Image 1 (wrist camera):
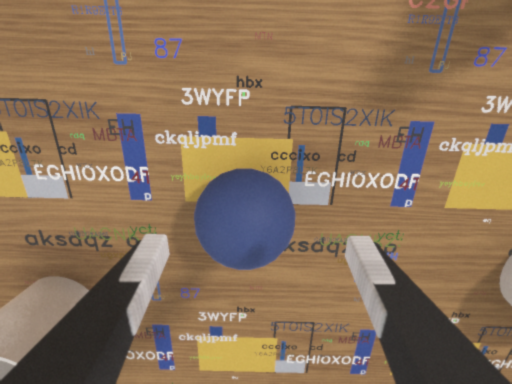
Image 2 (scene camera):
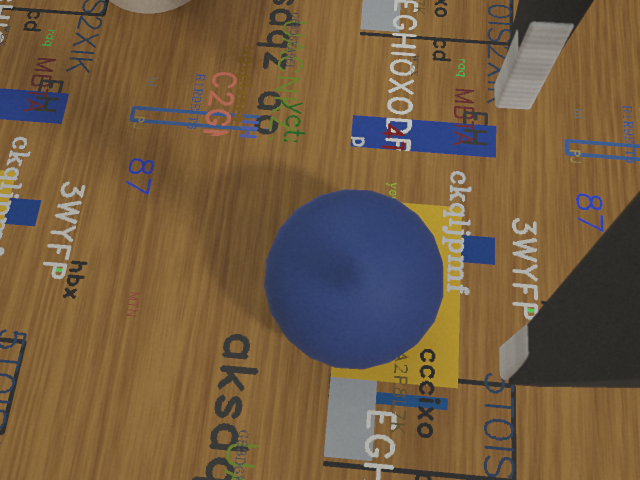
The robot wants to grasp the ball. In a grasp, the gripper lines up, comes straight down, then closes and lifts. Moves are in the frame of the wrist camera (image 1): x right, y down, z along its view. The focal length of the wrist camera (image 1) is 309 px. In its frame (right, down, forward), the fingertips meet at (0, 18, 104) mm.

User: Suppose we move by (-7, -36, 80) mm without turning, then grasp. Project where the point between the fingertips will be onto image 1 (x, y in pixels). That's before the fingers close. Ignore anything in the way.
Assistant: (245, 162)

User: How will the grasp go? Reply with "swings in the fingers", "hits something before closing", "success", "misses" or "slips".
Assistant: slips
